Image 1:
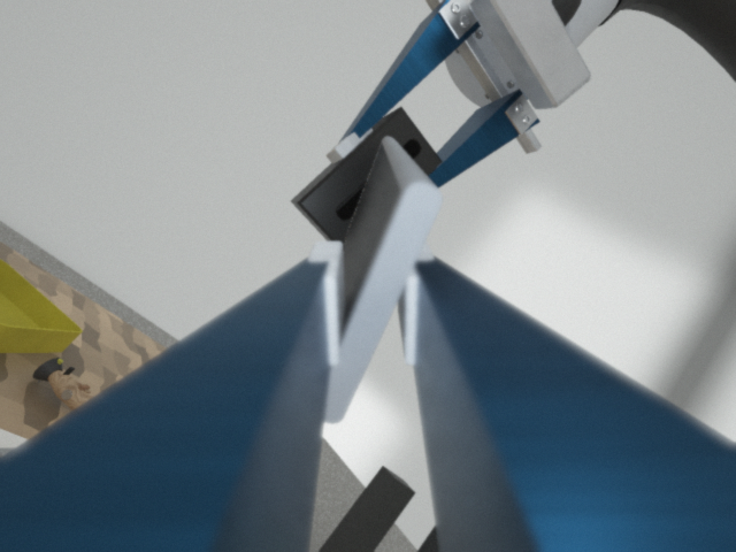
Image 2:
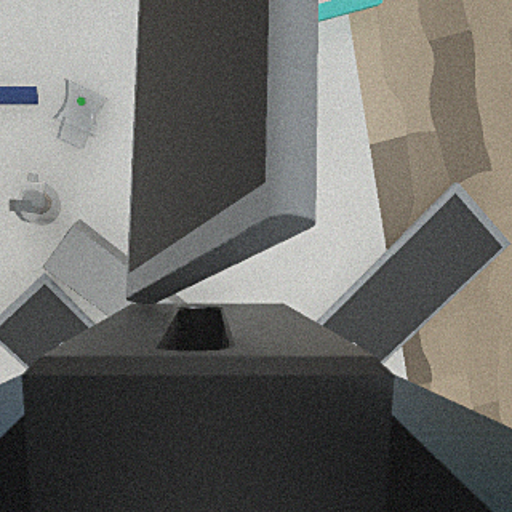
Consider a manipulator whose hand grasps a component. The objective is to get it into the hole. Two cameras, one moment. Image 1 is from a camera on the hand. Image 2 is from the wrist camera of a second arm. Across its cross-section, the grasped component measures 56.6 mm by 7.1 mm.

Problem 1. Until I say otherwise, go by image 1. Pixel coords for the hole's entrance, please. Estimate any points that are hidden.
(379, 179)
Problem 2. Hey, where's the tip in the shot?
(370, 191)
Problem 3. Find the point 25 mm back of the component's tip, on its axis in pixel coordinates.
(370, 201)
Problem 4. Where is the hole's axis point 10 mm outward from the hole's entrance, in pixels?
(384, 179)
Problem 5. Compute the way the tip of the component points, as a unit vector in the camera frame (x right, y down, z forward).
[0.00, -0.38, 0.93]
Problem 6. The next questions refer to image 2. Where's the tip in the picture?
(199, 270)
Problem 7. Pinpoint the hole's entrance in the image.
(197, 321)
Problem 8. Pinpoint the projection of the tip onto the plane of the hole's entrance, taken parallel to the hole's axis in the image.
(199, 315)
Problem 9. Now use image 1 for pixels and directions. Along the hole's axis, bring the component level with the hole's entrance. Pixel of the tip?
(366, 191)
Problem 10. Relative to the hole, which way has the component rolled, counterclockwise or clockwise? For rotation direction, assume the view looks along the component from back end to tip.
counterclockwise
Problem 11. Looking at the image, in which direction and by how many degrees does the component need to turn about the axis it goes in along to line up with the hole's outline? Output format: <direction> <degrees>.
clockwise 29
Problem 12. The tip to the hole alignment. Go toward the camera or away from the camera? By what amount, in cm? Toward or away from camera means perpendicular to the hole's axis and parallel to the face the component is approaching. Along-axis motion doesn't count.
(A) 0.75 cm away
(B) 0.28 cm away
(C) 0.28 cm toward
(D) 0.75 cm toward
A
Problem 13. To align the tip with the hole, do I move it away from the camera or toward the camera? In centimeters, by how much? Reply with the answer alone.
0.75 cm away
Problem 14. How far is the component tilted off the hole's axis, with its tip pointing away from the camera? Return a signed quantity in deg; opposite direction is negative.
15
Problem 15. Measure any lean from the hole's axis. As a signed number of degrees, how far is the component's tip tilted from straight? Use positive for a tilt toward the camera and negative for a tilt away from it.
-15°
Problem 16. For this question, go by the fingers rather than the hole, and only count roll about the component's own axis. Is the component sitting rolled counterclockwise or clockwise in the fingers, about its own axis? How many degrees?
22 degrees clockwise
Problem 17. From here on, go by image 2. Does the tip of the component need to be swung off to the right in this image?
Yes.
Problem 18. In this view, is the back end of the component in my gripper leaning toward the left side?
No
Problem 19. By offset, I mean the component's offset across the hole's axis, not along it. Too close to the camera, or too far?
Too far.
